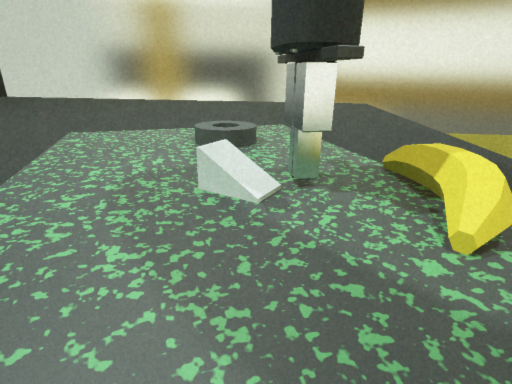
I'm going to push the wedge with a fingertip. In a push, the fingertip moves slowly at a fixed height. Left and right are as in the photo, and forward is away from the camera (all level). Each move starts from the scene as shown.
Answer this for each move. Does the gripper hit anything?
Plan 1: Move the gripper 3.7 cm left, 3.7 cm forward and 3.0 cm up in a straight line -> No.
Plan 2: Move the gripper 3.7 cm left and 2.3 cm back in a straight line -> Yes.
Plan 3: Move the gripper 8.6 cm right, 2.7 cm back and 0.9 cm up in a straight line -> Yes.
